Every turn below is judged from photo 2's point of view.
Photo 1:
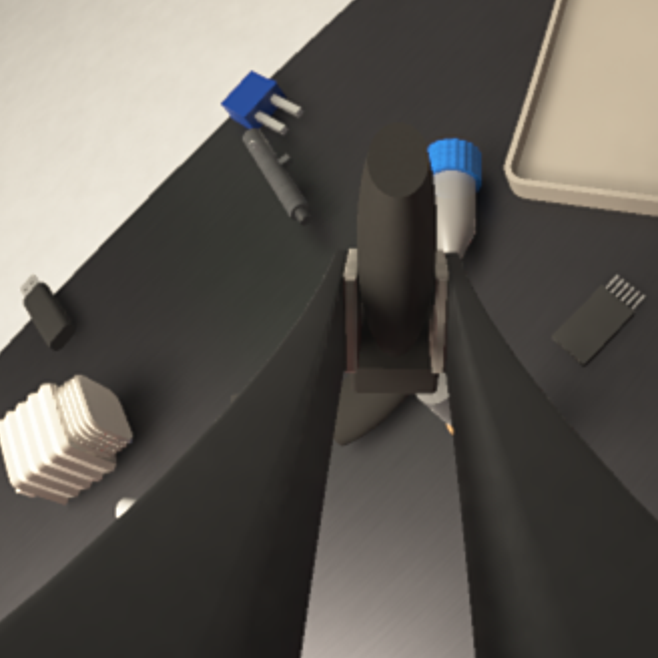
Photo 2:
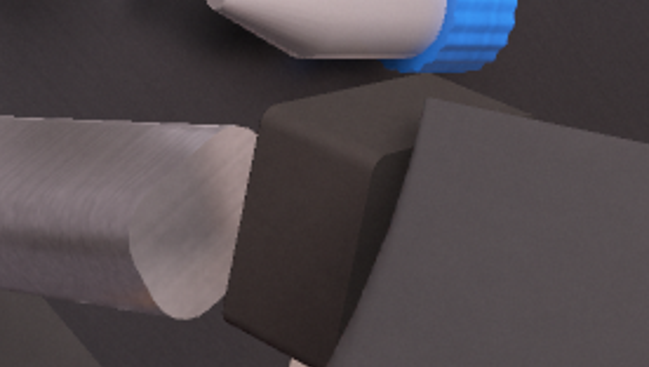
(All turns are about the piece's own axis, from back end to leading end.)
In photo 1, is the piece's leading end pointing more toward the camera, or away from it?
Away
